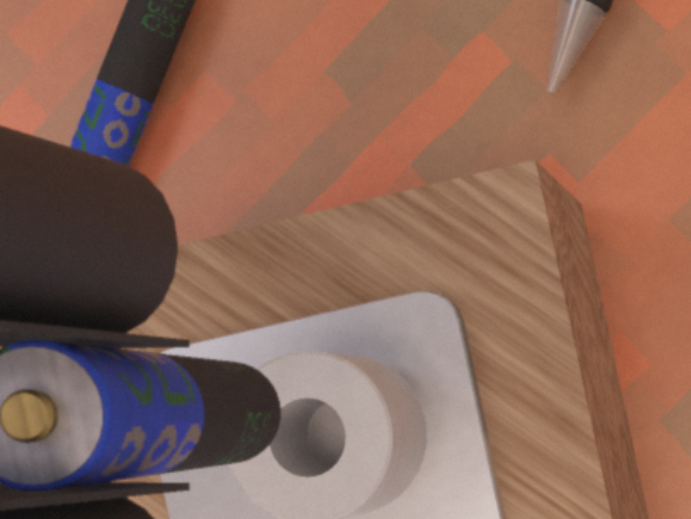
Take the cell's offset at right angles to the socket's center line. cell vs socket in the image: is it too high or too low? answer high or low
high
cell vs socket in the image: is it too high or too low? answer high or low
high
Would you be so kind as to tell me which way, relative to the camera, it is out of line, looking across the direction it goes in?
Toward the camera
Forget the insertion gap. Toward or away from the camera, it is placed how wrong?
Too much toward the camera
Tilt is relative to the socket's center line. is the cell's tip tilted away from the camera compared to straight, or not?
yes
